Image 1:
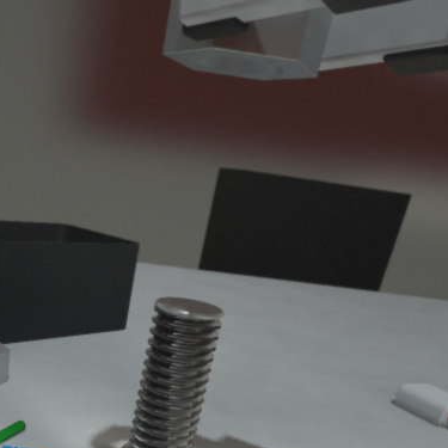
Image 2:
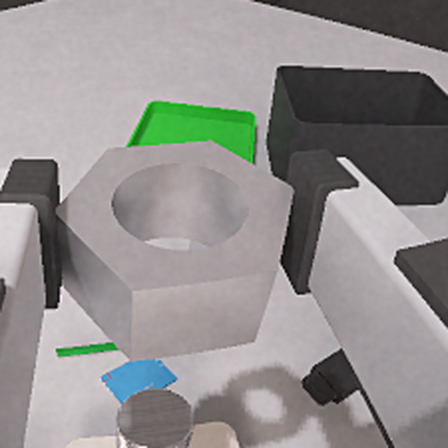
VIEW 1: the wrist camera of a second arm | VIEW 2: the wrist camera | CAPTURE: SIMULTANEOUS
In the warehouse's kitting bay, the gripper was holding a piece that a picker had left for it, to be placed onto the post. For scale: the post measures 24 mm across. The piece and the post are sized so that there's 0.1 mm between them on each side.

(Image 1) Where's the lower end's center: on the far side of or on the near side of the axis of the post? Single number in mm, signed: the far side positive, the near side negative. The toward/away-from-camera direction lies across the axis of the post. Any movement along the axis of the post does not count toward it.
0.0
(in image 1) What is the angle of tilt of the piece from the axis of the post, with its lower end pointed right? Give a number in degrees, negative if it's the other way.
-0.1
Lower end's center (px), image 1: (239, 66)
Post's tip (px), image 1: (189, 305)
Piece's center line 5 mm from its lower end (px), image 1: (244, 45)
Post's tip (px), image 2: (155, 417)
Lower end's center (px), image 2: (173, 277)
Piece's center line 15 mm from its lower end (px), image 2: (178, 224)
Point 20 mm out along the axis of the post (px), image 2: (159, 389)
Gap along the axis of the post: 68.7 mm
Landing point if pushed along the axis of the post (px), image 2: (155, 417)
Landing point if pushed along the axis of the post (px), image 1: (189, 305)
